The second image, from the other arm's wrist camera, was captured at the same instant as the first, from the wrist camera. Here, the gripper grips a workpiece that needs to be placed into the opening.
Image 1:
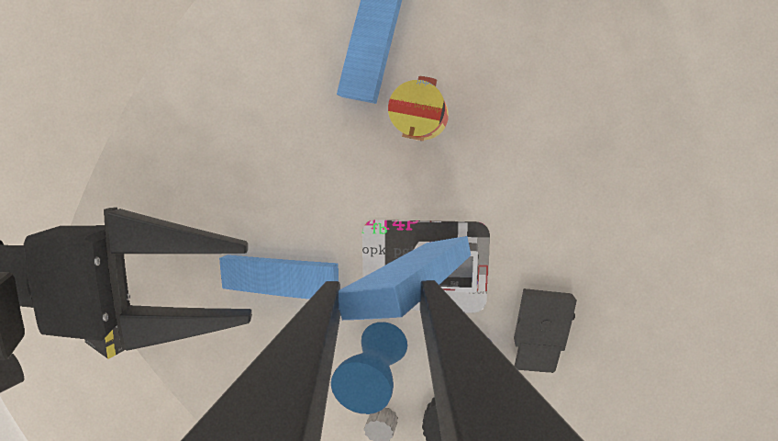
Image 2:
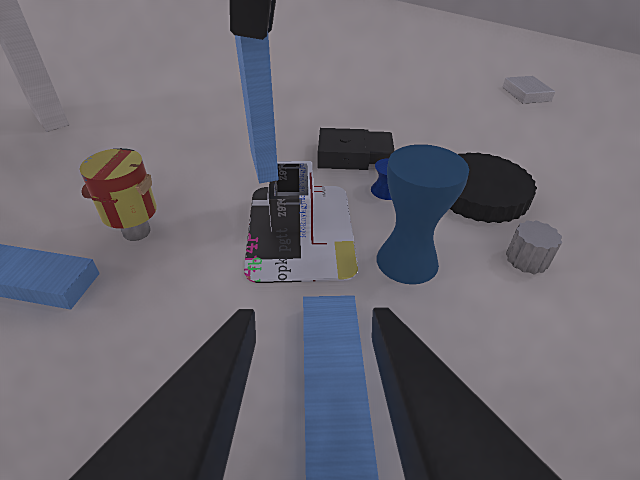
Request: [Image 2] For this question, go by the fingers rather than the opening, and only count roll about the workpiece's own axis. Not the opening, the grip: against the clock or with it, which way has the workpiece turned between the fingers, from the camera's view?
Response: against

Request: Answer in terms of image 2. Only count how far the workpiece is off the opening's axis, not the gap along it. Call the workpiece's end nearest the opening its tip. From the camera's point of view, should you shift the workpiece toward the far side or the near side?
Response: The near side

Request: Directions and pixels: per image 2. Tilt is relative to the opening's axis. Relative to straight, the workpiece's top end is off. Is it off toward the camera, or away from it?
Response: toward

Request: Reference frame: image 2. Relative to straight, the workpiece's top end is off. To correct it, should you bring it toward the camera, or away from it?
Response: away

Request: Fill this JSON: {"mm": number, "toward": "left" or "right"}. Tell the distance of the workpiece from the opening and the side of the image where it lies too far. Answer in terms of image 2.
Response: {"mm": 14, "toward": "left"}

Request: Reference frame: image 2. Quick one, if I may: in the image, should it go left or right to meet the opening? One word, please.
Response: right

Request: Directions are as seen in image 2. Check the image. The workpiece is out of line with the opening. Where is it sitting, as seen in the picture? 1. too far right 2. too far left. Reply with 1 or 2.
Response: 2

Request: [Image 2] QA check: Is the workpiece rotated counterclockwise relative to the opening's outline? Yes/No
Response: Yes

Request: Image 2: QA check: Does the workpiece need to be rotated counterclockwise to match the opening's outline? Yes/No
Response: No
